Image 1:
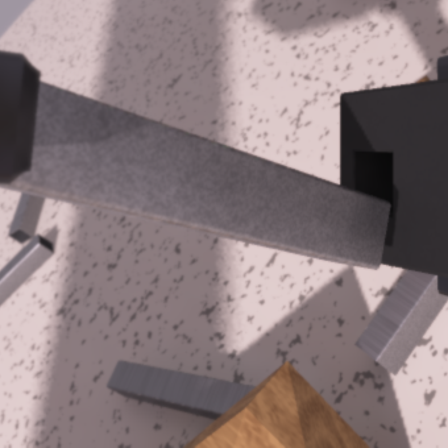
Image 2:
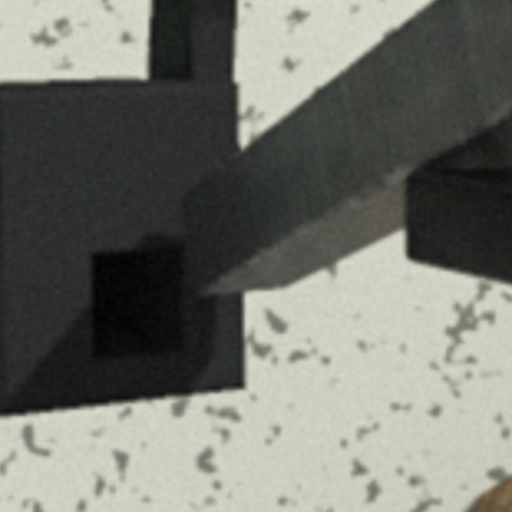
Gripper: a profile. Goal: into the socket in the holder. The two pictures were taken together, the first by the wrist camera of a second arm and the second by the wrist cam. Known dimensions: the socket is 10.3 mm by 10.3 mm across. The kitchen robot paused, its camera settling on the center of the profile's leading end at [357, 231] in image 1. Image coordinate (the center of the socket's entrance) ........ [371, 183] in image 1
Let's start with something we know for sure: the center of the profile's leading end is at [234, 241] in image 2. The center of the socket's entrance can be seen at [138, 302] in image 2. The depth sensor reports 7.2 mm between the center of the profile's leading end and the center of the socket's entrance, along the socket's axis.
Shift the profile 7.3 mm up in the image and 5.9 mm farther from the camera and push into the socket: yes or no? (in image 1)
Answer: No. Tilt the profile's rear end 12 degrees down in the image and 18 degrees farther from the camera, pivoting on its tip. Then make that move, and slide it straight in.
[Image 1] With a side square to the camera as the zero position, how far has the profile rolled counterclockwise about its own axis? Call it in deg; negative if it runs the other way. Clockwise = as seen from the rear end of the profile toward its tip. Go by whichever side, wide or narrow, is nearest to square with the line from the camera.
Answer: 6
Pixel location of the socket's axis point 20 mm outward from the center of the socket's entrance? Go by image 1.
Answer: [261, 184]
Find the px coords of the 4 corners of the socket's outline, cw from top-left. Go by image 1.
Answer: [353, 151], [391, 151], [391, 218], [353, 213]
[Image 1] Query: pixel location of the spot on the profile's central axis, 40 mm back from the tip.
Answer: [140, 170]
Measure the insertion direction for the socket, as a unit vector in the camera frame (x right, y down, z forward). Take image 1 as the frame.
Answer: [0.87, 0.02, 0.50]
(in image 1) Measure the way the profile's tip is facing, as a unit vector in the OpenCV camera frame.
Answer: [0.66, 0.26, 0.70]
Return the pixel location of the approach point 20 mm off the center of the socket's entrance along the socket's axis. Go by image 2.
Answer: [245, 332]
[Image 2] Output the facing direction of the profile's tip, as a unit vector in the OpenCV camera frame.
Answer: [-0.17, 0.33, 0.93]
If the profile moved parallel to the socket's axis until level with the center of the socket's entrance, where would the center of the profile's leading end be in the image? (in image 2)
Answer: [196, 234]
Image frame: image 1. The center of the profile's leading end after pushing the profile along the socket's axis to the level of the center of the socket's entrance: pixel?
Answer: [396, 229]
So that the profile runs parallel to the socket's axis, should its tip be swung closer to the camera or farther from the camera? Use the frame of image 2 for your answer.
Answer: closer
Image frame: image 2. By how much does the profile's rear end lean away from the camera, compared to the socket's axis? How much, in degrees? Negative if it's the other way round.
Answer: -18
